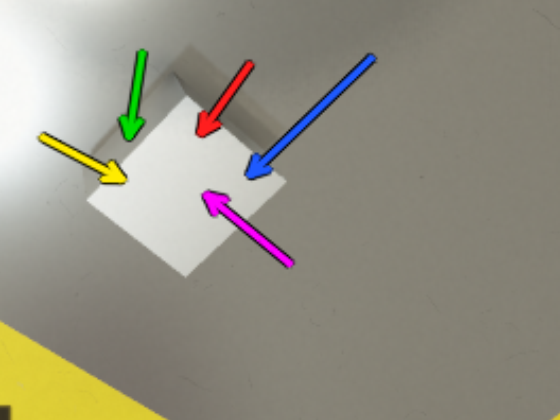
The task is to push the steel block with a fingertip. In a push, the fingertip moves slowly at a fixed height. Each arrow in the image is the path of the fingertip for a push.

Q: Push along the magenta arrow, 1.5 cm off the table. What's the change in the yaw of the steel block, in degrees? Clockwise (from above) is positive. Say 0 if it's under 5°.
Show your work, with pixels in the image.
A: The push goes from (289, 263) to (207, 195).
In the image, it goes mostly left.
The center of mass is at (178, 174).
The push's line passes through the center of mass.
Pushing left, through the center of mass, slides it with almost no turn.
Answer: 0
